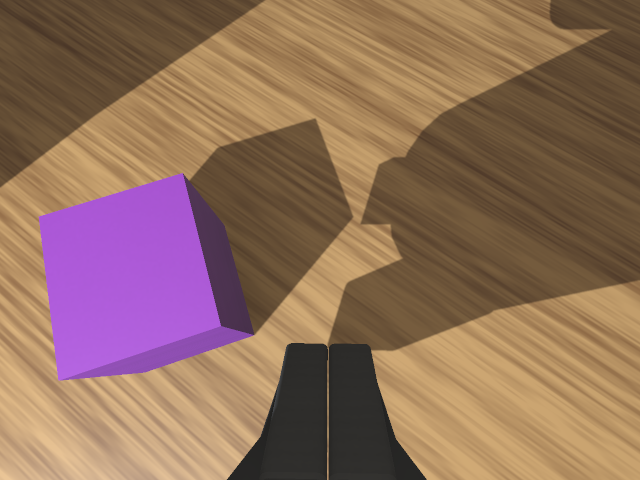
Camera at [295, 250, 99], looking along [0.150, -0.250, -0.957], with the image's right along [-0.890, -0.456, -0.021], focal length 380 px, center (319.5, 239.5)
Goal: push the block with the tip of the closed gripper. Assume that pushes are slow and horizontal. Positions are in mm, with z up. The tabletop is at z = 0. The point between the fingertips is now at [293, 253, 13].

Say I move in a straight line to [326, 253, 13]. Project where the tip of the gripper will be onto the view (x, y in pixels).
[197, 300]

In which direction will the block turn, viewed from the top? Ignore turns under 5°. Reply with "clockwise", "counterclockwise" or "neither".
neither

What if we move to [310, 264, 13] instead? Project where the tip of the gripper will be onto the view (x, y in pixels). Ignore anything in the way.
[234, 377]

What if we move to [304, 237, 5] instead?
[318, 285]

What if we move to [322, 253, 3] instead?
[227, 313]

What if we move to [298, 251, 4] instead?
[315, 350]
